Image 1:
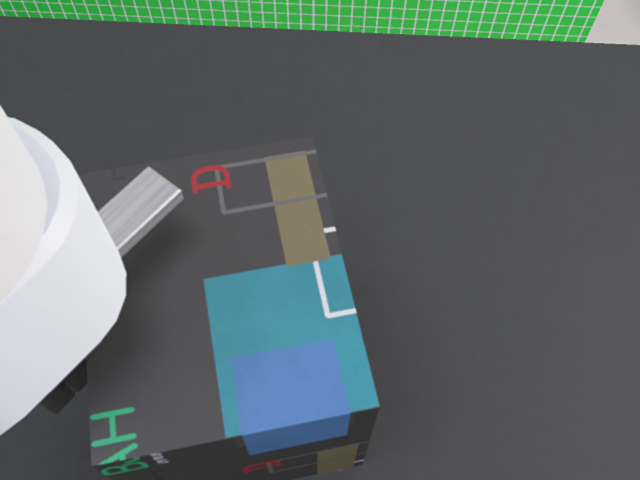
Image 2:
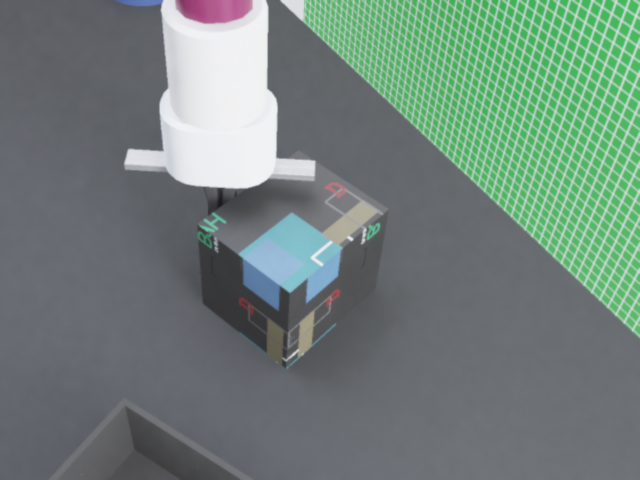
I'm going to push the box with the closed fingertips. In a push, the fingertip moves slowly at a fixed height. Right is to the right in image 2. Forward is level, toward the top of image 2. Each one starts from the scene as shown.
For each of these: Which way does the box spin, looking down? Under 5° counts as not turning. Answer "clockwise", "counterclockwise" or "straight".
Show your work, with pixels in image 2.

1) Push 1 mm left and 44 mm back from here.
Center of mass: (292, 258)
Path: (222, 217) to (216, 262)
Looking along the push, its line passes 54 mm right of the center of mass.
Pushing on the right turns it counterclockwise.
Answer: counterclockwise

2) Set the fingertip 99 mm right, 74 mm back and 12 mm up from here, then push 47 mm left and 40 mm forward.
Center of mass: (292, 258)
Path: (358, 289) to (292, 242)
Looking along the push, its line passes 1 mm left of the center of mass.
That leaves almost no lever to turn it.
Answer: straight
